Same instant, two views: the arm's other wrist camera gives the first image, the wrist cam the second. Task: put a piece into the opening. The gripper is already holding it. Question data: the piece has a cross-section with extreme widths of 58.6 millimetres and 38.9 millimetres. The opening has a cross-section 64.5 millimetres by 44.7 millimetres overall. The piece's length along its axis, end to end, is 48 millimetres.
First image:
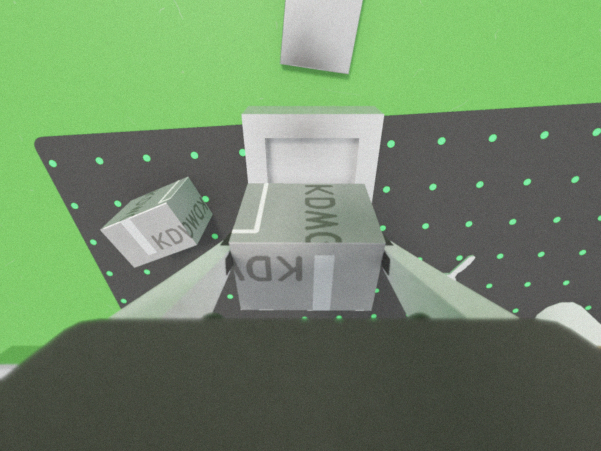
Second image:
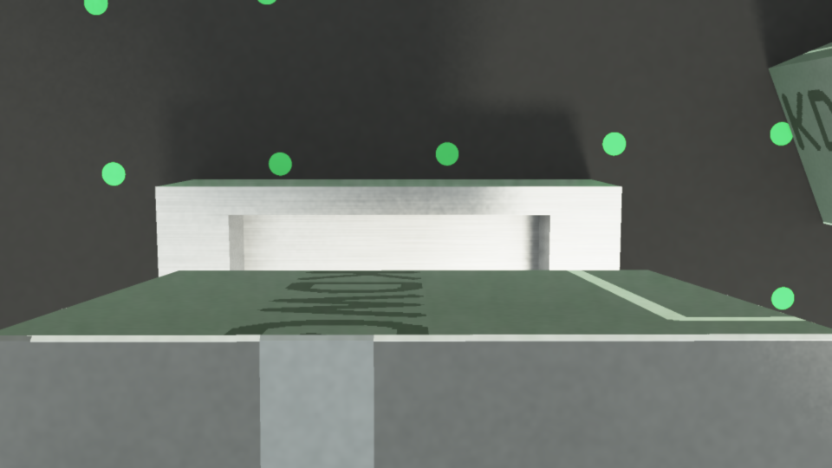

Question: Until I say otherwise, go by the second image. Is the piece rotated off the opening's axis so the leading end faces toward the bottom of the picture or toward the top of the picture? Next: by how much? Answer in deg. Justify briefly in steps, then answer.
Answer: Leading end at [413, 422]
10 mm back along its center line: [414, 447]
If it were straight, that would be at [413, 453]
The difference has a component of 5.8 px toward the top of the picture
At about 8.4 px/mm, that's 5.8 / 8.4 = 0.7 mm
Its rear end leans asin(0.7 / 10) = 4° that way, so its leading end points toward the bottom of the picture
Answer: 4° down
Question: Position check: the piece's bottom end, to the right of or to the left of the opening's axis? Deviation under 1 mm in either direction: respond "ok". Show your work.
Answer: Leading end at [413, 422], opening at [389, 324]
Gap along the axis ≈ 63.4 mm
Pushed straight in, it lands at [413, 315]
Its miss has a component of 23.7 px to the right
Scale that way ≈ 4.92 px/mm
Offset = 23.7 / 4.92 = 4.8 mm
Answer: right
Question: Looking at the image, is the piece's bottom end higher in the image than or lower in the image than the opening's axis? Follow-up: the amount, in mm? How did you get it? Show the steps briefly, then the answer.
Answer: Leading end at [413, 422], opening at [389, 324]
Gap along the axis ≈ 63.4 mm
Pushed straight in, it lands at [413, 315]
Its miss has a component of 9.2 px toward the top of the picture
Scale that way ≈ 4.83 px/mm
Offset = 9.2 / 4.83 = 1.9 mm
Answer: 1.9 mm higher
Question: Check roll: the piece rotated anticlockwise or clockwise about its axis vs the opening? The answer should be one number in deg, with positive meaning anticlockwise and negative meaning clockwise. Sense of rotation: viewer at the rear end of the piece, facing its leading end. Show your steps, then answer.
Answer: Across its leading end, its midline runs from [181, 423] to [644, 422]
Matched to the opening, that would run from [181, 423] to [644, 422]
So it's rolled about 0°
Answer: 0
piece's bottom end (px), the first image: [305, 215]
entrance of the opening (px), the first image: [311, 169]
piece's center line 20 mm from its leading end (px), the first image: [306, 238]
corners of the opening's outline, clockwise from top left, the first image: [264, 137], [359, 138], [353, 197], [268, 197]
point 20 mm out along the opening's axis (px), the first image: [312, 180]
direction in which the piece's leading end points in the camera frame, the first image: [0.01, -0.58, 0.81]
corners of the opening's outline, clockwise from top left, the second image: [228, 214], [550, 214], [546, 430], [234, 430]
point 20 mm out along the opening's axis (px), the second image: [386, 349]
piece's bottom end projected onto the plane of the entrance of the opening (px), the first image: [304, 171]
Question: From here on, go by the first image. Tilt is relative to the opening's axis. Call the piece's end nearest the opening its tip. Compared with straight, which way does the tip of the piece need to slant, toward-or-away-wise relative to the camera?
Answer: Away from the camera
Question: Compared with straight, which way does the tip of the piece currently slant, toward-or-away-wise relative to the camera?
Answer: Toward the camera
